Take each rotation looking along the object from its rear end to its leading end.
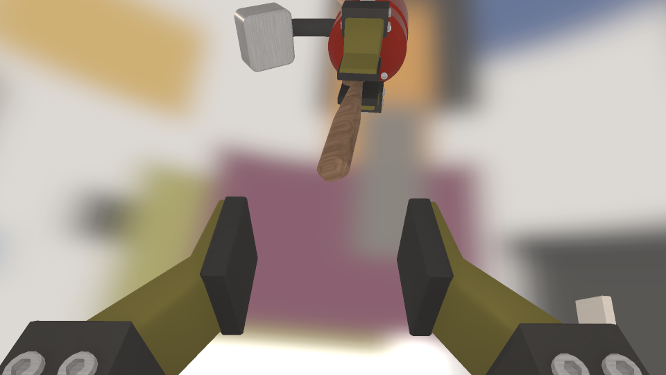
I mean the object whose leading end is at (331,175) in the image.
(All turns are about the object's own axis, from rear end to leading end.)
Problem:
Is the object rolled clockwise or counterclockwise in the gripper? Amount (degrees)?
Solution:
26° clockwise
